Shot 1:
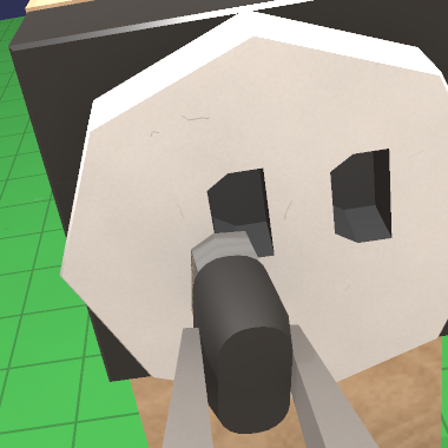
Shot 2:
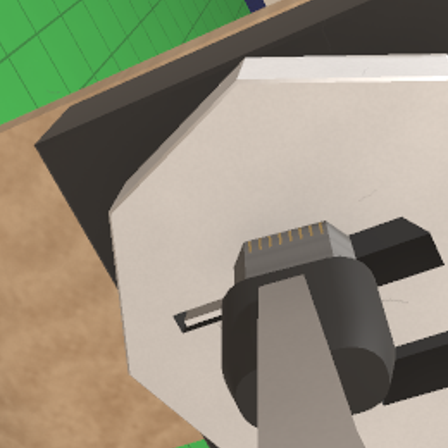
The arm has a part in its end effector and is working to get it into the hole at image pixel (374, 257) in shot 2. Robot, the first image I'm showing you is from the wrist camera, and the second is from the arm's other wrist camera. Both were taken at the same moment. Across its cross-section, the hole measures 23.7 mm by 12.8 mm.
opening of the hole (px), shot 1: [240, 217]
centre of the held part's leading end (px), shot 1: [217, 277]
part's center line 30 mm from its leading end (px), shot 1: [248, 364]
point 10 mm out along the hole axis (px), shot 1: [245, 244]
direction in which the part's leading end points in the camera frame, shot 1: [-0.14, -0.34, 0.93]
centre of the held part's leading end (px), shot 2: [292, 256]
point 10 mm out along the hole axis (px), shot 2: [376, 286]
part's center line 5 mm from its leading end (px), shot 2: [295, 271]
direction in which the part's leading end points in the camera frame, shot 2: [-0.01, -0.40, 0.92]
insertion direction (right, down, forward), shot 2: [0.14, -0.32, 0.94]
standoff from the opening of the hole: 2.2 mm
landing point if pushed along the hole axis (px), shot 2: [293, 250]
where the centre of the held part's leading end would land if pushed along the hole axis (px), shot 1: [216, 271]

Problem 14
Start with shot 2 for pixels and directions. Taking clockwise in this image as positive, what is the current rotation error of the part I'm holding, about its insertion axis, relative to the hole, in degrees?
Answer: +9°

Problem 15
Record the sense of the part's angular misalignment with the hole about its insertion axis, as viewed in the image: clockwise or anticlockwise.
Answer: clockwise

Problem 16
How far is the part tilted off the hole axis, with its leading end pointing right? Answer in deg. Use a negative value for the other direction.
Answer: -8

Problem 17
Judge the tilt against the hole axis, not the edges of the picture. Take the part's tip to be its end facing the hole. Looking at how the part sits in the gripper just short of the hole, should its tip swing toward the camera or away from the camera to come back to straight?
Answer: Its tip should swing 5° away from the camera.

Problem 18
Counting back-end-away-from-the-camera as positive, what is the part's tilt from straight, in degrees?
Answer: 5 degrees

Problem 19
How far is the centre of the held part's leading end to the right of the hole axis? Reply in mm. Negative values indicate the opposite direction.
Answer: -15.7

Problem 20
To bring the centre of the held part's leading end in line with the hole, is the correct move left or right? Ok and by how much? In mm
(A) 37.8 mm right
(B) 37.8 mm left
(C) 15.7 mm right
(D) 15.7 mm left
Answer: C

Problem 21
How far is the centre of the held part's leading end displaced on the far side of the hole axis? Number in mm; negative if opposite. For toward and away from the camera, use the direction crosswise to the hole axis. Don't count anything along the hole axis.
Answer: -0.8

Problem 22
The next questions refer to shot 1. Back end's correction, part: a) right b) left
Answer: b
